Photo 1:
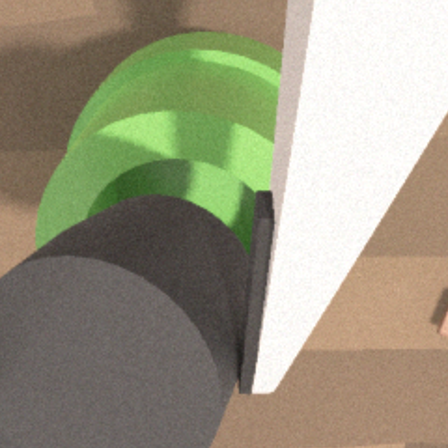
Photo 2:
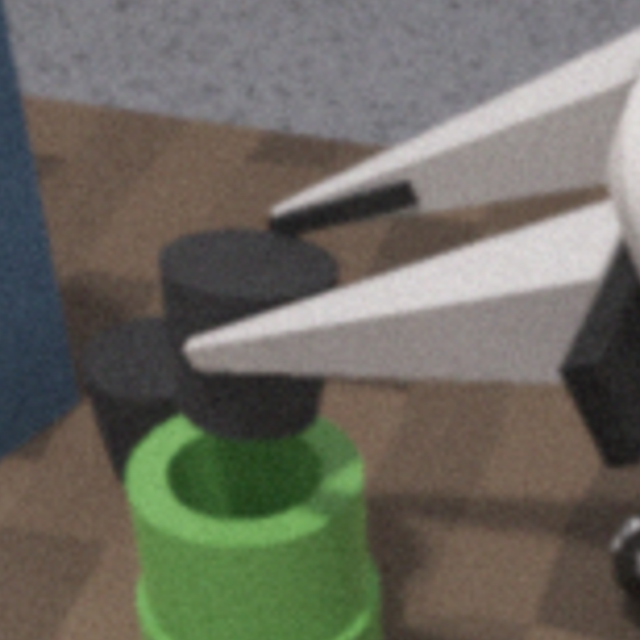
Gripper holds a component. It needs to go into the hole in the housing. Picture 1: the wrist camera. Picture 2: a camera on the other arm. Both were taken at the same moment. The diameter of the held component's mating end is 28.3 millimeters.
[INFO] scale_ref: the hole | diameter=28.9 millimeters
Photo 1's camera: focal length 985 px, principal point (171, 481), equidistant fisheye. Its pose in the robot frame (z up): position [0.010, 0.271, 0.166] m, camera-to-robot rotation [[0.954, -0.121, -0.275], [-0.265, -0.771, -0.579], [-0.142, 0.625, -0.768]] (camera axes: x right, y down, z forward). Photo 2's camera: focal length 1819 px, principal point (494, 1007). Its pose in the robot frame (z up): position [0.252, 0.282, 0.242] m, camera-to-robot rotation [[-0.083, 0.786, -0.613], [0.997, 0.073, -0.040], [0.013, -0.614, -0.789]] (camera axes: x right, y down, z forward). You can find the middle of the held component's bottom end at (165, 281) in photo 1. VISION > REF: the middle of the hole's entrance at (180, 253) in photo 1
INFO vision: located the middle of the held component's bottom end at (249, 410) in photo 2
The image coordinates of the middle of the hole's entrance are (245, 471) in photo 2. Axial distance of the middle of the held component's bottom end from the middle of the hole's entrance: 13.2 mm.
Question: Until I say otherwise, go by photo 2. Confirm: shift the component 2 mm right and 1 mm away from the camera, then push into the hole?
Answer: No. That move goes the wrong way. Swing the component's rear end 6° left and 9° towards the camera, pivoting on its leading end. Shift the component 2 mm left and 1 mm away from the camera. Then push it straight in.
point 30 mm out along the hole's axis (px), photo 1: (146, 364)
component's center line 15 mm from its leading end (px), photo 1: (124, 335)
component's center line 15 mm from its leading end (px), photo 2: (249, 325)
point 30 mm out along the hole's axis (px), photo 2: (228, 320)
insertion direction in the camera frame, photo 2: [-0.01, 0.61, 0.79]
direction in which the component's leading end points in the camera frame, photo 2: [-0.09, 0.73, 0.67]
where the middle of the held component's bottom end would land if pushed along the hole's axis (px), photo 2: (256, 473)
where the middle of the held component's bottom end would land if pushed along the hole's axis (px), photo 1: (179, 239)
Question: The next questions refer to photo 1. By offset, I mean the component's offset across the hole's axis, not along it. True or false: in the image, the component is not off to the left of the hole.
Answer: False
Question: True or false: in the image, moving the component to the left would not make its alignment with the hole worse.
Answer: False
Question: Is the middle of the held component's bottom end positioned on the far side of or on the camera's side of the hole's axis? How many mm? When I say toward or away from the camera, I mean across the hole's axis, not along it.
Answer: 2 mm to the camera's side
